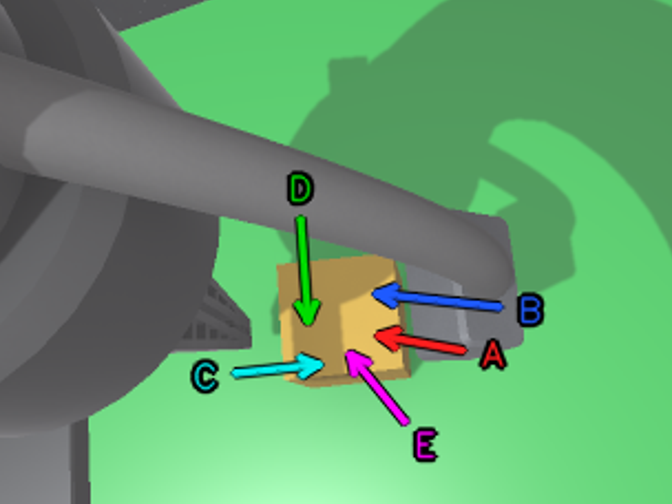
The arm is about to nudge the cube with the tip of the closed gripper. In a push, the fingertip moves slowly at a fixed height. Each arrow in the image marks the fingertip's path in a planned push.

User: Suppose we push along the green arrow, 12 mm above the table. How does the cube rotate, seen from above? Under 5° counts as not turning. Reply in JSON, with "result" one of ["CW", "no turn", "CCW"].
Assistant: {"result": "CCW"}
